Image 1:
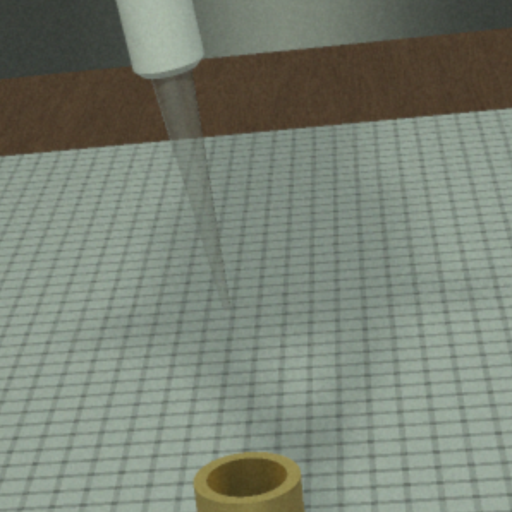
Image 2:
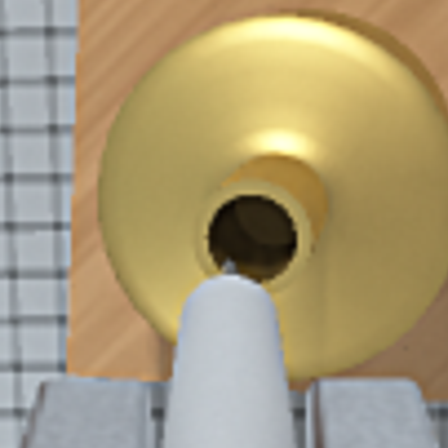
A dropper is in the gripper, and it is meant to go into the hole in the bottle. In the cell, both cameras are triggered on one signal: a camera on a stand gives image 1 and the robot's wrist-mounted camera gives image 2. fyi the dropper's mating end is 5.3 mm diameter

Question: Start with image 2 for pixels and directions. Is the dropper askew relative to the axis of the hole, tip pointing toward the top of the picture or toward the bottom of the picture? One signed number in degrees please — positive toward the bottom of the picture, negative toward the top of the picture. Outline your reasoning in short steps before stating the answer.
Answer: Tip at (229, 265)
50 mm back along its center line: (229, 359)
If it were straight, that would be at (161, 358)
The difference has a component of 1.0 px toward the bottom of the picture
At about 11.76 px/mm, that's 1.0 / 11.76 = 0.1 mm
Its tail end leans asin(0.1 / 50) = 0° that way
Answer: 0

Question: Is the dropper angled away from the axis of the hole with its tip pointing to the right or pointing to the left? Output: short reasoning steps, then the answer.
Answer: Tip at (229, 265)
50 mm back along its center line: (229, 359)
If it were straight, that would be at (161, 358)
The difference has a component of 67.1 px to the right
At about 11.93 px/mm, that's 67.1 / 11.93 = 5.6 mm
Its tail end leans asin(5.6 / 50) = 6° that way, so its tip points to the left
Answer: left

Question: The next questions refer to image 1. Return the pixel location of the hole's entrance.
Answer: (246, 477)

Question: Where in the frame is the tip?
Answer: (227, 309)

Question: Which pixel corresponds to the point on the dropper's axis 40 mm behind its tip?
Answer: (157, 15)

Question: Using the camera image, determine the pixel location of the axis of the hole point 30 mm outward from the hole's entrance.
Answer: (224, 278)

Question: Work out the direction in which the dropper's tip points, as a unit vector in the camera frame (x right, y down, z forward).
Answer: [0.24, 0.88, 0.42]

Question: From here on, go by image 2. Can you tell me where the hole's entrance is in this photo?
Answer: (252, 239)

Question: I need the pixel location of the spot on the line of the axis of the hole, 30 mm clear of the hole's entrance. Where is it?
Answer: (224, 278)

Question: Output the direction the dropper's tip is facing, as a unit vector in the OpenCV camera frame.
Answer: [-0.02, -0.18, 0.98]

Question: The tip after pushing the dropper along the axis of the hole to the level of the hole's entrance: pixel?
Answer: (252, 232)

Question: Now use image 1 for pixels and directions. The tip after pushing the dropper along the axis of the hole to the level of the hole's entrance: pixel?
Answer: (246, 479)

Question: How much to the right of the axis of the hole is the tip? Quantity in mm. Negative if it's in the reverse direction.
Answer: -0.1
